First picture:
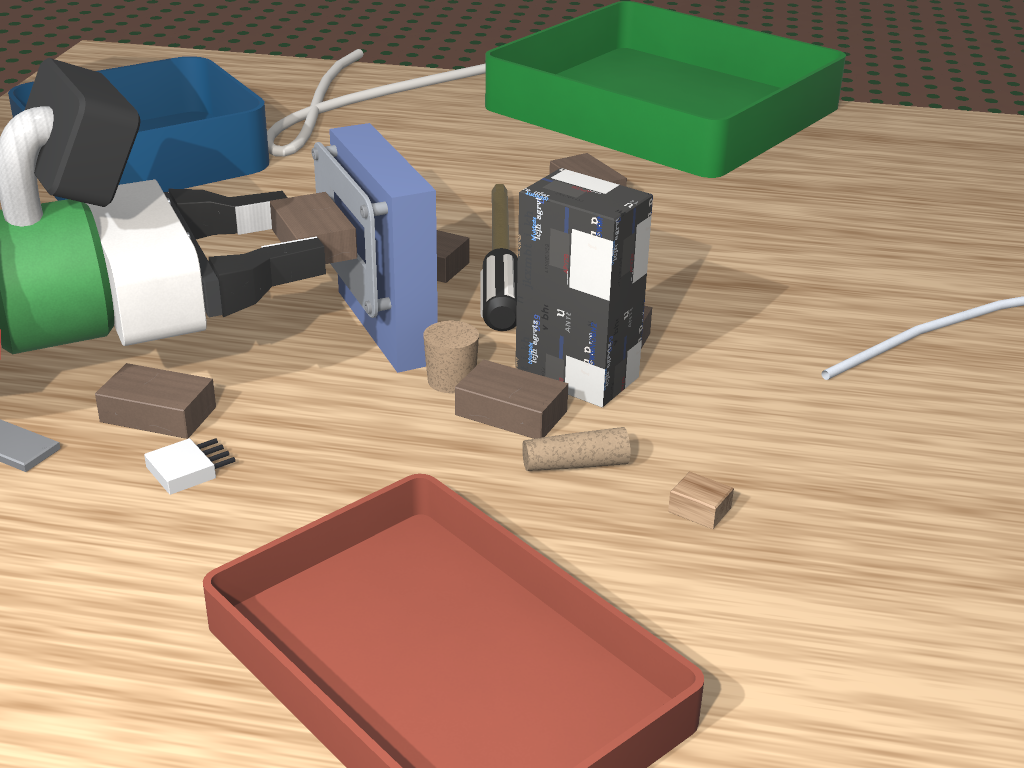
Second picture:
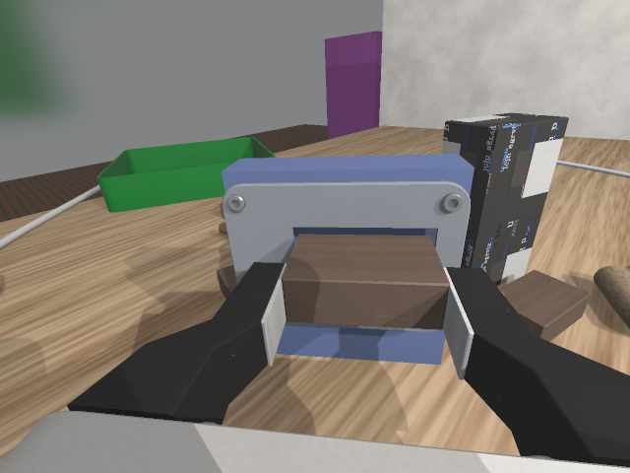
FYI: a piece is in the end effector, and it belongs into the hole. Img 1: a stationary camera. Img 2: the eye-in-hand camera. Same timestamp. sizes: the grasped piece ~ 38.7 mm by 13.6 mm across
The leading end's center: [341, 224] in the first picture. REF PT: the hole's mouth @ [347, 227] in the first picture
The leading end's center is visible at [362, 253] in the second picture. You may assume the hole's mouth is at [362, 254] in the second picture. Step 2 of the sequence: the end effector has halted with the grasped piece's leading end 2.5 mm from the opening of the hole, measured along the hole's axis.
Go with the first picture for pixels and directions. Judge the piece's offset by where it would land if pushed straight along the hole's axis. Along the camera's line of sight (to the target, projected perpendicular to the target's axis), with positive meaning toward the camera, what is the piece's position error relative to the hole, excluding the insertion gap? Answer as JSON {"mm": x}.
{"mm": 0.8}
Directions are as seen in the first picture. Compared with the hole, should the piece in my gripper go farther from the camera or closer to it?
It should go farther from the camera.
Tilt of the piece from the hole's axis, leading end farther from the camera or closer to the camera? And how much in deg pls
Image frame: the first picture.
0 deg
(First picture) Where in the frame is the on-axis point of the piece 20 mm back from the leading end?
[295, 232]
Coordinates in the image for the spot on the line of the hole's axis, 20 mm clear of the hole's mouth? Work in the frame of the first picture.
[301, 235]
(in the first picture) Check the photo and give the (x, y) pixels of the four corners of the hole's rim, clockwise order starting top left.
[329, 185], [364, 227], [366, 269], [332, 226]
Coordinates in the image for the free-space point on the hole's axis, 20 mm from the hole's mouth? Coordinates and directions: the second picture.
[362, 292]
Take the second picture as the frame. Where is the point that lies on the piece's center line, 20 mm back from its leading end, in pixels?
[362, 293]
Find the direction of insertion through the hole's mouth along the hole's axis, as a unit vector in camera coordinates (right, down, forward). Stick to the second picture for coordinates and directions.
[0.13, -0.45, 0.88]
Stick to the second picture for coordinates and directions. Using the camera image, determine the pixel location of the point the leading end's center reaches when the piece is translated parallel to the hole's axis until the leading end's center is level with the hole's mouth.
[362, 250]
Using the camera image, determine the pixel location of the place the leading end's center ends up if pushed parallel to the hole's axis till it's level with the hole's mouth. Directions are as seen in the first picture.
[347, 223]
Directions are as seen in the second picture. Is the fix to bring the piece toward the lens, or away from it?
Away from the lens, 1.7 mm.
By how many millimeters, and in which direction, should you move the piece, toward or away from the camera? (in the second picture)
1.7 mm away from the camera
